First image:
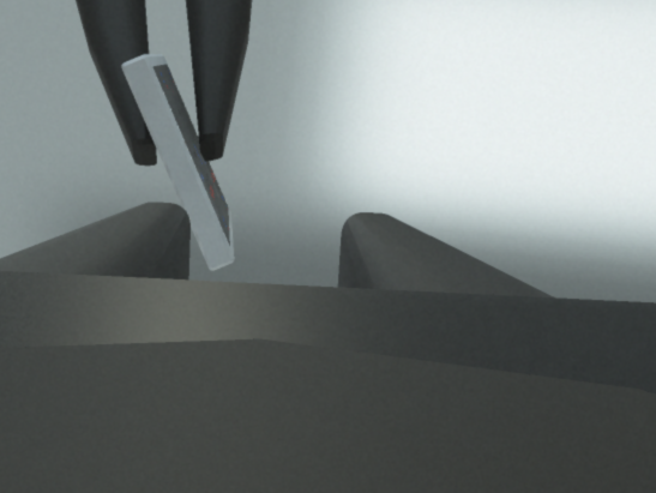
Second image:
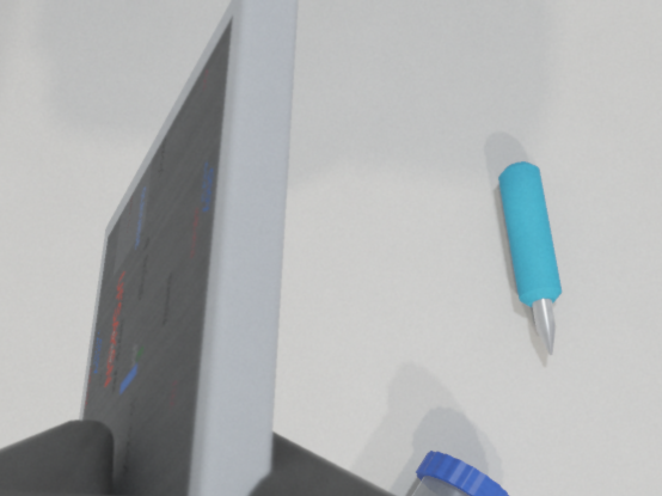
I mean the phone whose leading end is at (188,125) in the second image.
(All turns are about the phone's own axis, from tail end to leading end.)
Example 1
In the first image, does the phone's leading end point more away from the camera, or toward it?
toward
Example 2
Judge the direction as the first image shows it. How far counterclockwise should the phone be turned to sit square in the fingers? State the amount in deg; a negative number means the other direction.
-19
